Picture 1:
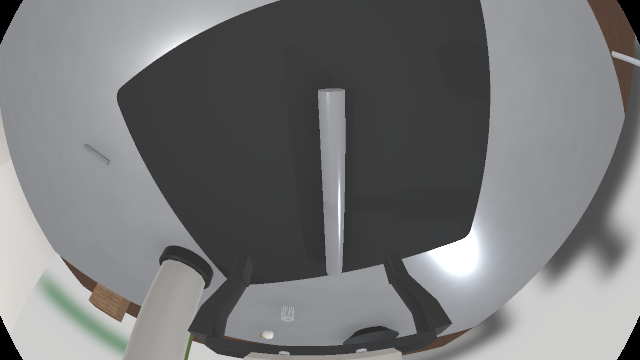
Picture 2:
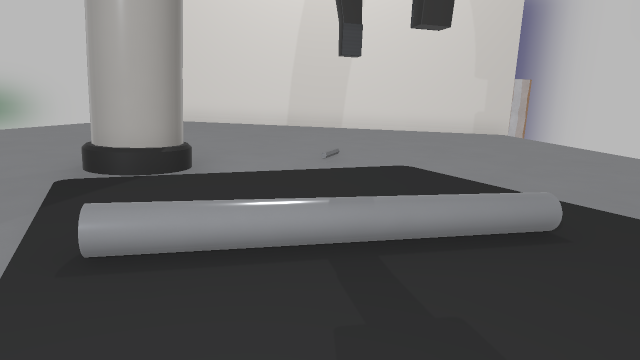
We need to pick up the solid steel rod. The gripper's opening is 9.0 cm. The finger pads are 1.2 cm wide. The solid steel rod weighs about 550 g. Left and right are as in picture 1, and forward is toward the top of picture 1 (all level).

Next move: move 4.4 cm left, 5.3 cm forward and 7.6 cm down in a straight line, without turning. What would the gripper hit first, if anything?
The solid steel rod
